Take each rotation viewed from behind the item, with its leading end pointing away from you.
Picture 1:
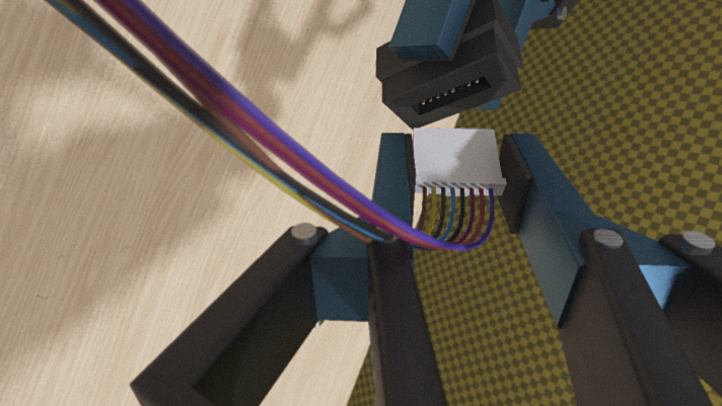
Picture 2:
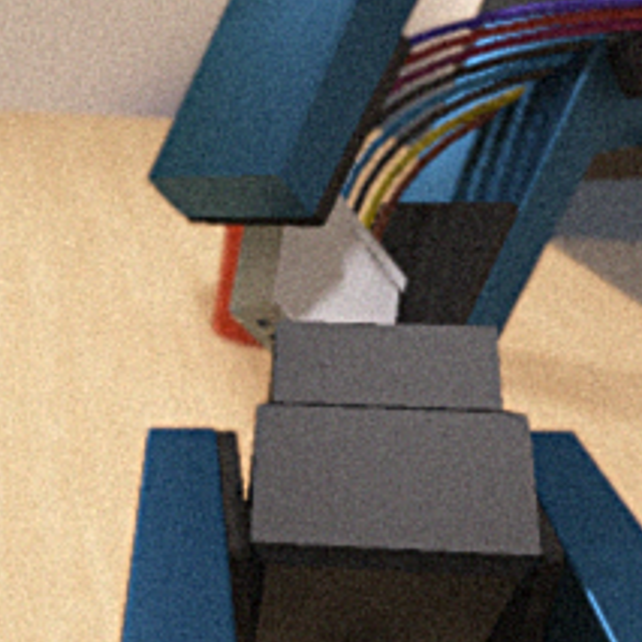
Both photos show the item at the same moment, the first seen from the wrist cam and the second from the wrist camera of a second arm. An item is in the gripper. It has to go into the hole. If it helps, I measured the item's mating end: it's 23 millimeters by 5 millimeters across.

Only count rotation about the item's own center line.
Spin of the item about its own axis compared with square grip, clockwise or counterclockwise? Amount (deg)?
0°
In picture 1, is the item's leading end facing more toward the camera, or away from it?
away
